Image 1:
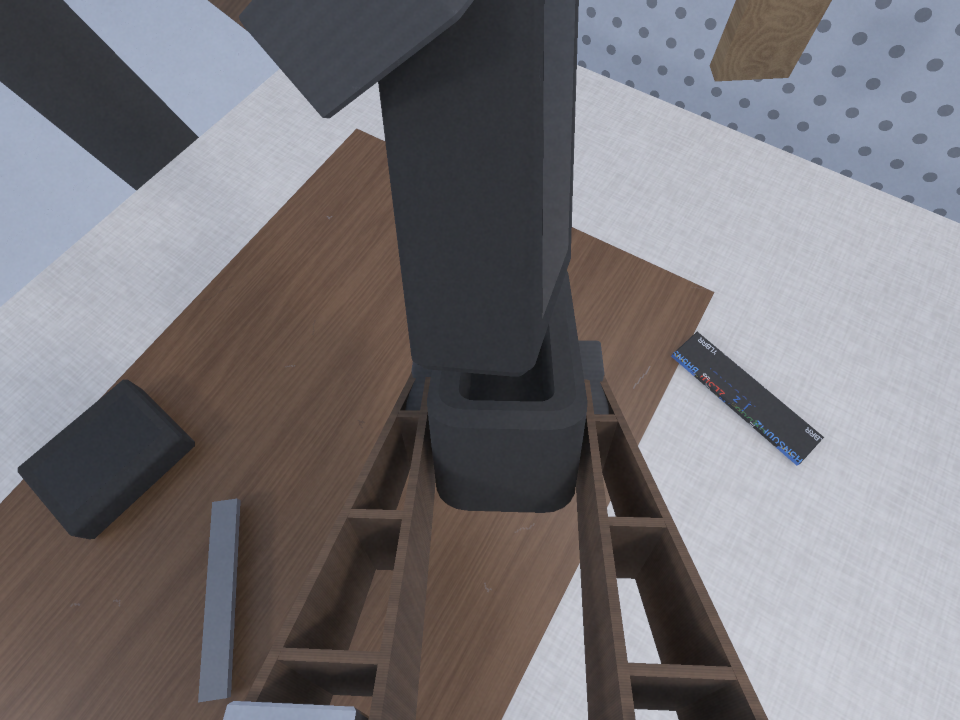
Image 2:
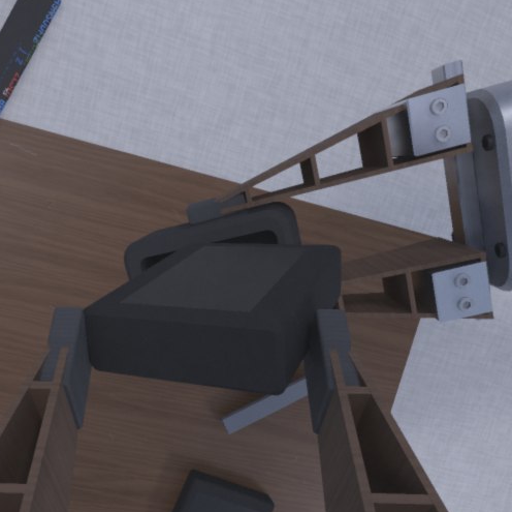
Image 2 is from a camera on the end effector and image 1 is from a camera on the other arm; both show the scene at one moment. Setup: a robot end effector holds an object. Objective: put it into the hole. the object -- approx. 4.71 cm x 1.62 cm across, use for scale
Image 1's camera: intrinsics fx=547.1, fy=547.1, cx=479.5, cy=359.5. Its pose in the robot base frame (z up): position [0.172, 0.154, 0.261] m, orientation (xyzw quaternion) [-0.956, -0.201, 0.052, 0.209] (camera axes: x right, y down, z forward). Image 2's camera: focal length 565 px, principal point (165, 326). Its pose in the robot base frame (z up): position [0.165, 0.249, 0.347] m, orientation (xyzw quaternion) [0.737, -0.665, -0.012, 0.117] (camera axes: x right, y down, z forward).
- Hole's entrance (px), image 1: (507, 321)
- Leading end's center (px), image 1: (506, 306)
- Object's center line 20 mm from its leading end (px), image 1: (502, 177)
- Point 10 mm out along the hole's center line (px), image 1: (508, 280)
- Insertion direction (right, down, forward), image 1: [0.02, 0.77, 0.63]
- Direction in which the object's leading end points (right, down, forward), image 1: [0.05, 0.88, 0.47]
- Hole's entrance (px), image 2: (209, 269)
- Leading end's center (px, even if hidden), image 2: (260, 269)
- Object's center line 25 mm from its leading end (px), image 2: (231, 297)
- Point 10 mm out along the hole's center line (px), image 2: (203, 275)
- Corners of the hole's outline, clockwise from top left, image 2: (138, 259), (274, 228), (286, 279), (151, 305)
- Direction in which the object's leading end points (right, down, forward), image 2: [0.45, -0.37, 0.81]
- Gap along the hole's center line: 17.0 mm
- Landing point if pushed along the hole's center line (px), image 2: (267, 257)
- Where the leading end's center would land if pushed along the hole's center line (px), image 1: (505, 384)

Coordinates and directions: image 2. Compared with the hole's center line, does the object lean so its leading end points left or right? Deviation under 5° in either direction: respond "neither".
Right

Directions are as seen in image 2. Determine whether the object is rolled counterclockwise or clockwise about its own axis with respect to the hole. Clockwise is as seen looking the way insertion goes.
Clockwise

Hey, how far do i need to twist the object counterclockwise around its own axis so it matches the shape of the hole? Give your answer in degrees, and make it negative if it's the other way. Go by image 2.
11

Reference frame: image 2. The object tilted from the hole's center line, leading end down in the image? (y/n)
No

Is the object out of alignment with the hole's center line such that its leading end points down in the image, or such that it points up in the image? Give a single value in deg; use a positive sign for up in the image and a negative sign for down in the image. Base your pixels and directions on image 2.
5

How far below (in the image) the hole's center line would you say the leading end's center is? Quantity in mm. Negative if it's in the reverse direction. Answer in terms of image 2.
-5.1

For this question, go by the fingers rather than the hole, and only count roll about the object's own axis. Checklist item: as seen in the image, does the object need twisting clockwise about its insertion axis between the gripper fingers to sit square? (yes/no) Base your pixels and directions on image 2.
Yes
